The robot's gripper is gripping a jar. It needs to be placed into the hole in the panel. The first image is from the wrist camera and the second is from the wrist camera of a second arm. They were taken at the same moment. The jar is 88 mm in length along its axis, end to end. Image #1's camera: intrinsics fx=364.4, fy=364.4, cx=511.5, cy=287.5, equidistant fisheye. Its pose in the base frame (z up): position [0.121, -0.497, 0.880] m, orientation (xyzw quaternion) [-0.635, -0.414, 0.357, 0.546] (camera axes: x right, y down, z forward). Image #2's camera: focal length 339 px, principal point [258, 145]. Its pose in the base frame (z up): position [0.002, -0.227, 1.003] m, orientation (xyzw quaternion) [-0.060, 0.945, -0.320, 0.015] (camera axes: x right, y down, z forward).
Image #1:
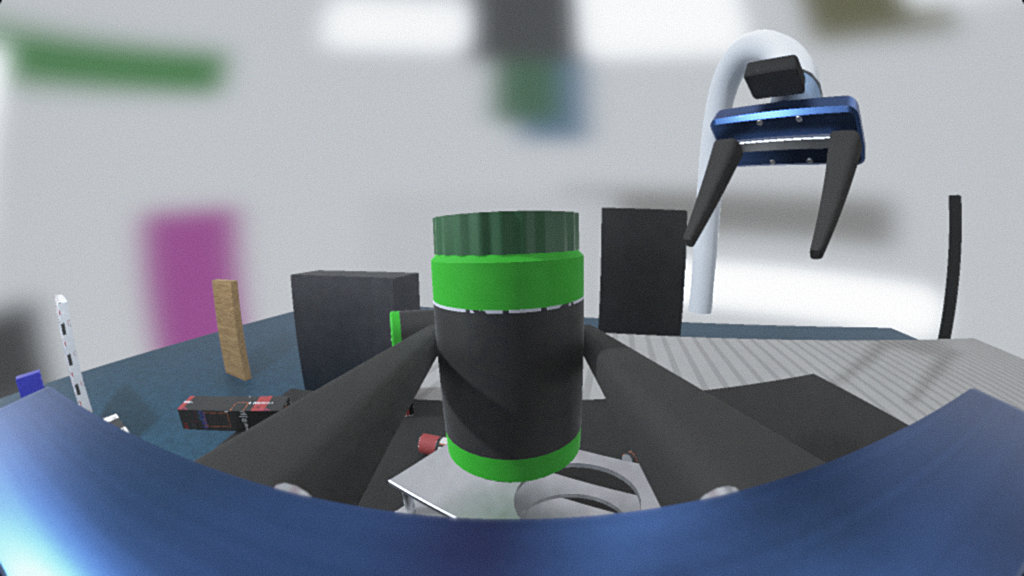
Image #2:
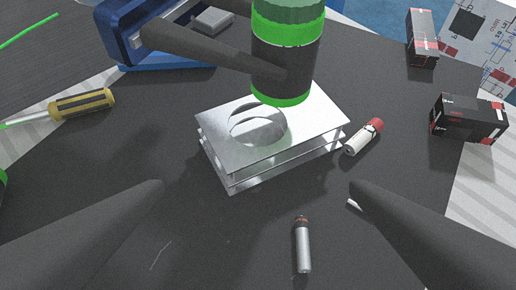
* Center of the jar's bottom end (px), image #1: [514, 445]
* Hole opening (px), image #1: [577, 498]
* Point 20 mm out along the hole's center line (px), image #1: [582, 461]
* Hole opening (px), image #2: [257, 123]
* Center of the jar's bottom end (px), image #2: [280, 88]
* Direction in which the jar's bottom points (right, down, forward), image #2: [-0.03, 0.63, 0.78]
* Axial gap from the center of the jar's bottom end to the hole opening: 24.2 mm
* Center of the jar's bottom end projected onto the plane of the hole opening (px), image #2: [278, 107]
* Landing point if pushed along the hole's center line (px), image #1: [513, 490]

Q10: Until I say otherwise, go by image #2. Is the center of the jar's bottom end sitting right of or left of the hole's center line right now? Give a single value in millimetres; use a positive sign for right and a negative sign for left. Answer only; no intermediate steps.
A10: 18.4

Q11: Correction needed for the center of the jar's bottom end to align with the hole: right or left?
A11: Left

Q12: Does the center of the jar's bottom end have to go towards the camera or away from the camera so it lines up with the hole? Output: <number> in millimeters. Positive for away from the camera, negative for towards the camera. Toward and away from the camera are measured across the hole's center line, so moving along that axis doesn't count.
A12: -20.3

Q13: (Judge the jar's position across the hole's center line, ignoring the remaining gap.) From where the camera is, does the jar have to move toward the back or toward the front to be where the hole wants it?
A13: front

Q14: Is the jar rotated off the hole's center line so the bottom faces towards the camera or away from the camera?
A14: Towards

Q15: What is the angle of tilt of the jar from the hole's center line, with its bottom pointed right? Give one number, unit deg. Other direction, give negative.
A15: -1

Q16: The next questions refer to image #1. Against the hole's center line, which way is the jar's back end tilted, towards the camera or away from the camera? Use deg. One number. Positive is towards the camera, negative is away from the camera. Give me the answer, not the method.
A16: 0
